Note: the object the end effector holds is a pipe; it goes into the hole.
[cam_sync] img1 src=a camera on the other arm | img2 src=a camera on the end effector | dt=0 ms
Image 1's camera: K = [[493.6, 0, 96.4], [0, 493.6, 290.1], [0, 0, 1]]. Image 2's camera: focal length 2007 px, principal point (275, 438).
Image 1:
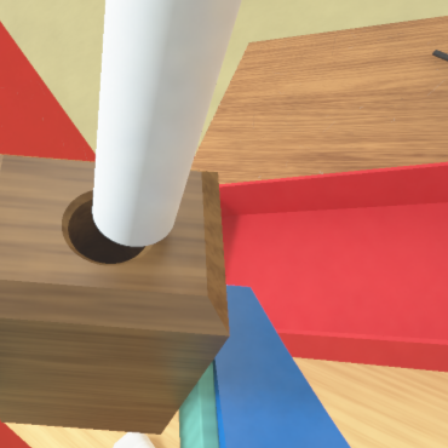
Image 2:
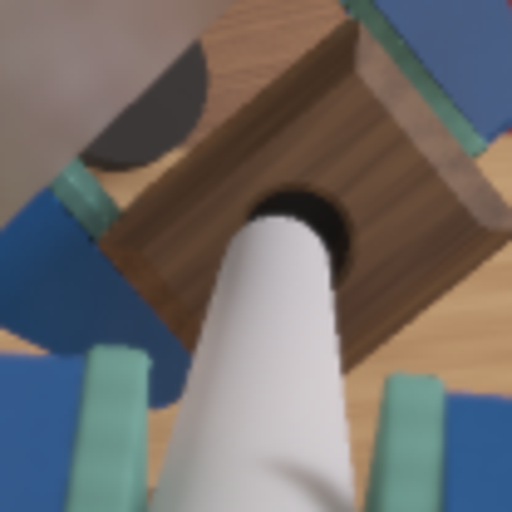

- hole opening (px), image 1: (109, 225)
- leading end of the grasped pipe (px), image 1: (134, 212)
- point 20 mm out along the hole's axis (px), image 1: (134, 8)
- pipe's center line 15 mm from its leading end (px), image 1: (161, 59)
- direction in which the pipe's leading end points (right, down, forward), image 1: [-0.05, 0.48, 0.87]
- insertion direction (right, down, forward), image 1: [-0.05, 0.48, 0.87]
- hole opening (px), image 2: (295, 244)
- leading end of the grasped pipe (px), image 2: (275, 269)
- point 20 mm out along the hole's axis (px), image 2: (294, 282)
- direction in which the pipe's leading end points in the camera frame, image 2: [0.01, -0.21, 0.98]
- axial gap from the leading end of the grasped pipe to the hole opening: 1.7 mm
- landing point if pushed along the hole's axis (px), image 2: (276, 266)
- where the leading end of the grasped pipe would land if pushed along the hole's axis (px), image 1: (131, 224)
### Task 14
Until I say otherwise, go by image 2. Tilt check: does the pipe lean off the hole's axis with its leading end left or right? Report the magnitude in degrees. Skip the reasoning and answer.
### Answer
0°
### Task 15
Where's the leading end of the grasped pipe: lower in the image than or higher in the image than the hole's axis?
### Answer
lower
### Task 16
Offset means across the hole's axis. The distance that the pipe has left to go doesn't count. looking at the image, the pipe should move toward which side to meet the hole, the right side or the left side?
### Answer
the right side
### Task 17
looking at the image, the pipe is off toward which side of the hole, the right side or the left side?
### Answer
the left side
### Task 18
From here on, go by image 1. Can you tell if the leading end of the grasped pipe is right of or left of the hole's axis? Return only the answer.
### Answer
right
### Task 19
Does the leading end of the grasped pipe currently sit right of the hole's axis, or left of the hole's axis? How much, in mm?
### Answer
right, 2.0 mm
